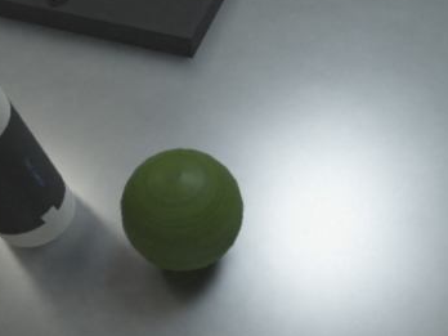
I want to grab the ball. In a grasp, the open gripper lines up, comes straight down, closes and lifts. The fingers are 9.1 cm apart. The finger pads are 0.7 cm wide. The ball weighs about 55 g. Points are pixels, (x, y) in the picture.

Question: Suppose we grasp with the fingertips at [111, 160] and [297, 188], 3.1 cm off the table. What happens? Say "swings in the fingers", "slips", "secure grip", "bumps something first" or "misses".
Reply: slips
